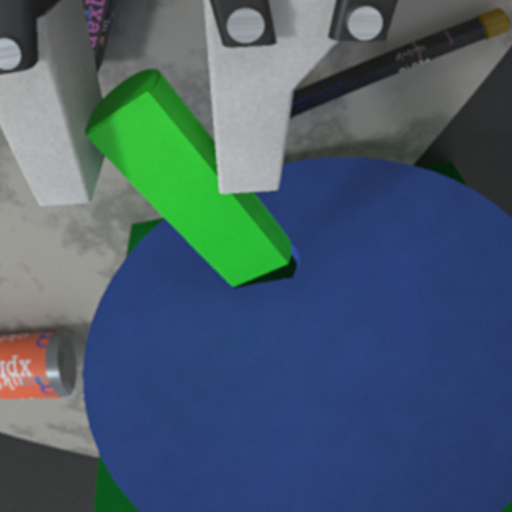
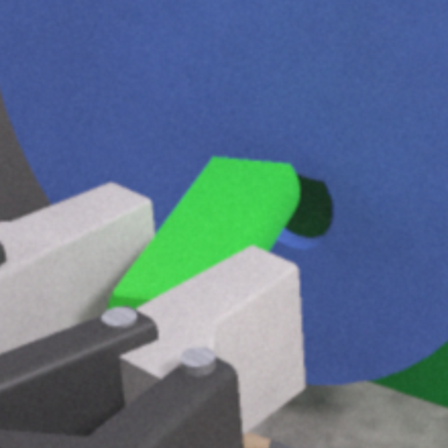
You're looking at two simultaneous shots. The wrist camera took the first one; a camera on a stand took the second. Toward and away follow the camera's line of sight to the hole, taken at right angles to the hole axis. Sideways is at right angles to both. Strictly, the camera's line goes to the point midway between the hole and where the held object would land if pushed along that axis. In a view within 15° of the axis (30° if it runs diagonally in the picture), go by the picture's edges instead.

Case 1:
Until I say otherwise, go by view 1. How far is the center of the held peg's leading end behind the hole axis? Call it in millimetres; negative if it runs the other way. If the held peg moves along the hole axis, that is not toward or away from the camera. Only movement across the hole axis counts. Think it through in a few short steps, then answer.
View 1: tip at [259, 260], hole at [262, 264]
View 2: tip at [253, 184], hole at [290, 200]
Let g be the gap along the axis, d the offset away from view 1's camera, and s the offset to the right in view 1
s ≈ -0.5 mm
In view 1 it looks 1.1 mm out along the axis: 0.67 g + 0.74 d = 1.1
In view 2 it looks -5.6 mm across the axis (down is positive): 0.81 d - 0.58 s = -5.6
Solving: g = 9.7 mm, d = -7.3 mm
Final answer: -7.3

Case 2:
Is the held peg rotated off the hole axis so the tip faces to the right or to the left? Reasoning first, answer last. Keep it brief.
Tip at [259, 260]
30 mm back along its center line: [177, 166]
If it were straight, that would be at [229, 146]
The difference has a component of 55.7 px to the left
At about 5.66 px/mm, that's 55.7 / 5.66 = 9.8 mm
Its back end leans asin(9.8 / 30) = 19° that way, so its tip points to the right
Final answer: Right
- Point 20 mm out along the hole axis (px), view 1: [246, 202]
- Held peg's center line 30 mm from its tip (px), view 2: [195, 270]
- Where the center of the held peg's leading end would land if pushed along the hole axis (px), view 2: [286, 162]
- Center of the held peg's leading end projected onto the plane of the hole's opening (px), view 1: [266, 287]
